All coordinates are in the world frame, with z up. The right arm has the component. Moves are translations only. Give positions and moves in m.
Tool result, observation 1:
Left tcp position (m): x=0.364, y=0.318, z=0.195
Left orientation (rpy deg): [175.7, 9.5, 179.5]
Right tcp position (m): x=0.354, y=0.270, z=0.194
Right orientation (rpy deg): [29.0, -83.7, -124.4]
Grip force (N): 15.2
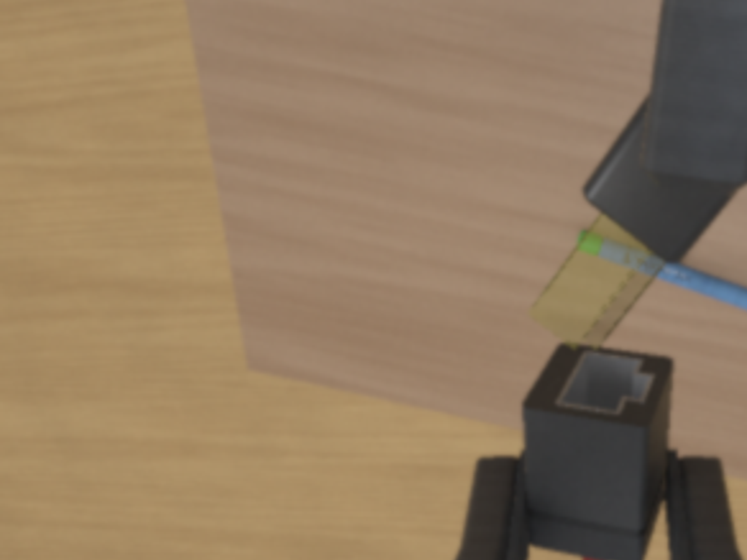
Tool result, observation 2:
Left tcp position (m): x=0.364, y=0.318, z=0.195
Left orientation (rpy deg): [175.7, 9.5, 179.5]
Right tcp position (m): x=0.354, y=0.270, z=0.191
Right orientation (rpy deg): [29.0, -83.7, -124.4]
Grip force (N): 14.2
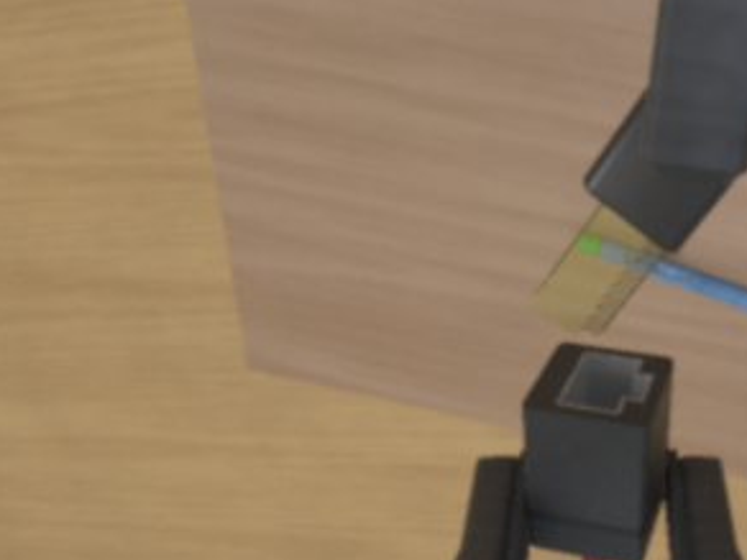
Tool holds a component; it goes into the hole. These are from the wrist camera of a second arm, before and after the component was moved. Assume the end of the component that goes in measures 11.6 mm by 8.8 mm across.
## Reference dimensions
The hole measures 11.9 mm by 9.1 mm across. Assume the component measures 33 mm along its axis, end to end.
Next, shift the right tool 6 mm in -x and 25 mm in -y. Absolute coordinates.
x=0.348, y=0.245, z=0.191
